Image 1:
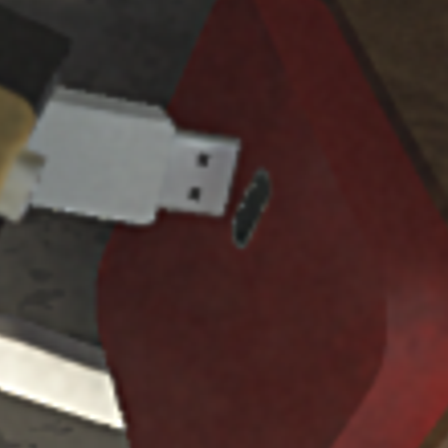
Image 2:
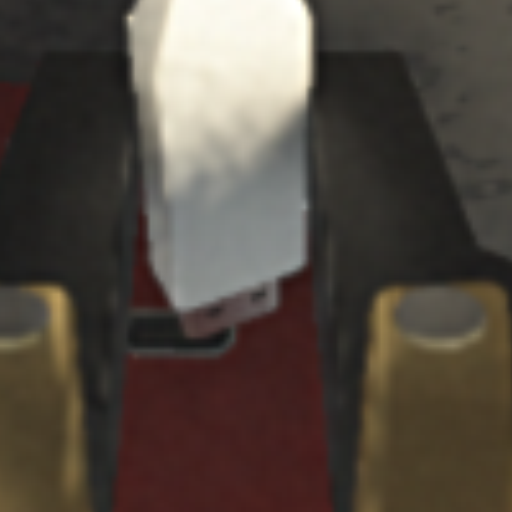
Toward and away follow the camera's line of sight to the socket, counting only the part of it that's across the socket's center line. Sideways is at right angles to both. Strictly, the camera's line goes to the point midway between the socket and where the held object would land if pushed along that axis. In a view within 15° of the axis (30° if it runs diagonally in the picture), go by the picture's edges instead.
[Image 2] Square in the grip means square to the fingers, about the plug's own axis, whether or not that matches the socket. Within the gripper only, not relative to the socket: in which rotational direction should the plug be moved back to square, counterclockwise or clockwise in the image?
Clockwise
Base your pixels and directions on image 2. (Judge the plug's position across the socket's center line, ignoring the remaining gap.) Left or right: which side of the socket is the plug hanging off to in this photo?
right
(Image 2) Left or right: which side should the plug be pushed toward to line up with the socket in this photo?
left
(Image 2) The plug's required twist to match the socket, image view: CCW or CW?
CW
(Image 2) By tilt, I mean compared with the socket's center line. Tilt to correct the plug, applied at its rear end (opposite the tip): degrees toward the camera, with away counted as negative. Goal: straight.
5°
